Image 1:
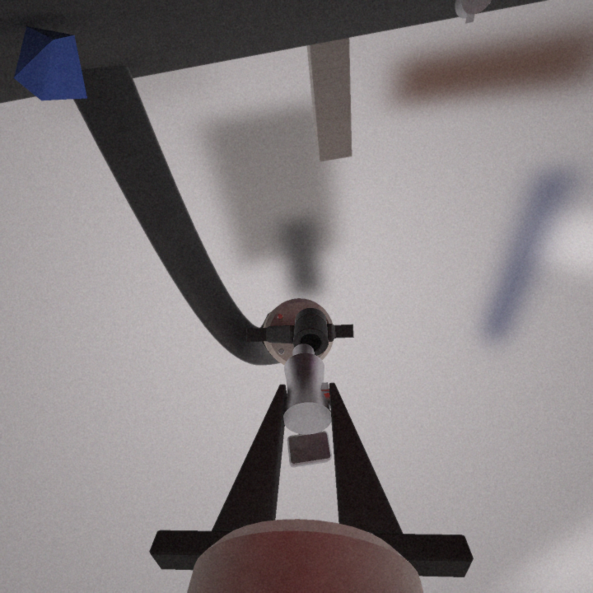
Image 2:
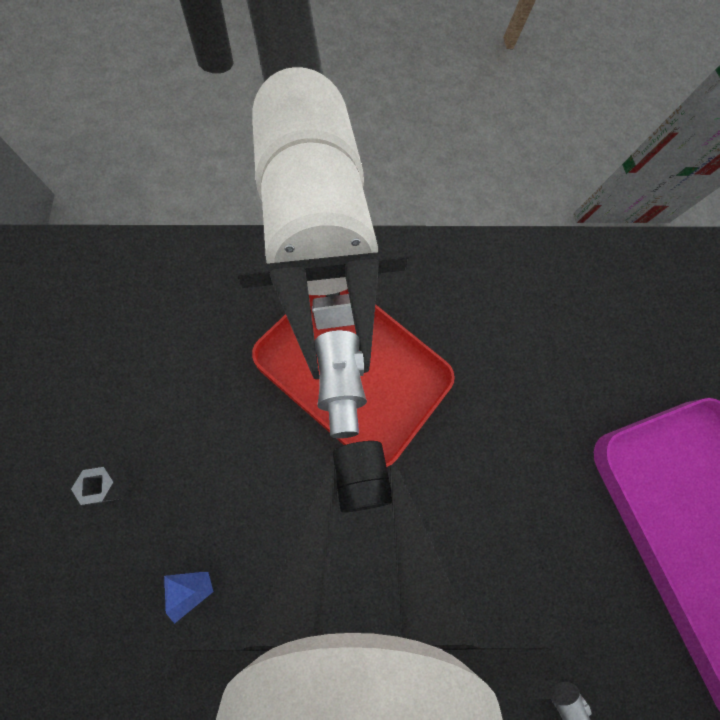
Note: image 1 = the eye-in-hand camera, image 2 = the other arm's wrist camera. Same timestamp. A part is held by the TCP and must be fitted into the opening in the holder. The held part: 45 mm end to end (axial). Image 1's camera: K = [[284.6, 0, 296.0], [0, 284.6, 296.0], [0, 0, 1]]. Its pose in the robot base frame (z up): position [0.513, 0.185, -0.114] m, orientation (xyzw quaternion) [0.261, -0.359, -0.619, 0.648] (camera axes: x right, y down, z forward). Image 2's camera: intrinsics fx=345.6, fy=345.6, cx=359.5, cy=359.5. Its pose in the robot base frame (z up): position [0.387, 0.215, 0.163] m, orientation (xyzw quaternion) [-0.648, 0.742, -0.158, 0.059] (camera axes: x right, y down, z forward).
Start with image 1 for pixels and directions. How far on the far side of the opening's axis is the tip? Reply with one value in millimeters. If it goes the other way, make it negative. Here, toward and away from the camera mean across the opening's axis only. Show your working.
Image 1: tip at (303, 351), opening at (310, 343)
Image 2: tip at (344, 435), opening at (357, 447)
Let g be the gap along the axis, d the offset away from image 1's camera, and s the offset to the right in image 1
s ≈ -4.3 mm
In image 1 it looks 4.9 mm out along the axis: 0.61 g + 0.79 d + 0.02 s = 4.9
In image 2 it looks 6.1 mm out along the axis: 0.98 g + 0.21 d = 6.1
Solving: g = 5.8 mm, d = 1.8 mm
Final answer: 1.8
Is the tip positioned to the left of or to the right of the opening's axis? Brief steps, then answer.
Tip at (303, 351), opening at (310, 343)
Gap along the axis ≈ 5.8 mm
Pushed straight in, it lands at (303, 345)
Its miss has a component of 7.2 px to the left
Scale that way ≈ 1.66 px/mm
Offset = 7.2 / 1.66 = 4.3 mm
Final answer: Left
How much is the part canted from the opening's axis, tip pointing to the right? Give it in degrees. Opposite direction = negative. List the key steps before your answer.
Tip at (303, 351)
30 mm back along its center line: (305, 392)
If it were straight, that would be at (301, 391)
The difference has a component of 4.1 px to the right
At about 2.03 px/mm, that's 4.1 / 2.03 = 2.0 mm
Its back end leans asin(2.0 / 30) = 4° that way, so its tip points to the left
Final answer: -4
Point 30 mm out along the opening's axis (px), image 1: (310, 379)
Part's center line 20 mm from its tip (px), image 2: (341, 391)
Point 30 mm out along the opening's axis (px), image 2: (346, 383)
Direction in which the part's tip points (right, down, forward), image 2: [0.10, 0.90, -0.42]
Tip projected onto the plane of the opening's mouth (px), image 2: (346, 448)
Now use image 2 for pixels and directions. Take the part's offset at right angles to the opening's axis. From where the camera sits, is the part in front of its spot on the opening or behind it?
in front
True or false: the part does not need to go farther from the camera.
False
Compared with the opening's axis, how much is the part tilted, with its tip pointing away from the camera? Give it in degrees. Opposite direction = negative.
1
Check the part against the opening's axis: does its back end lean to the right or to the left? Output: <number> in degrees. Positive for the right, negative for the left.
4
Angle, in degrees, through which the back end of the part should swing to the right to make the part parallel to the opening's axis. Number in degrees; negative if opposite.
-4
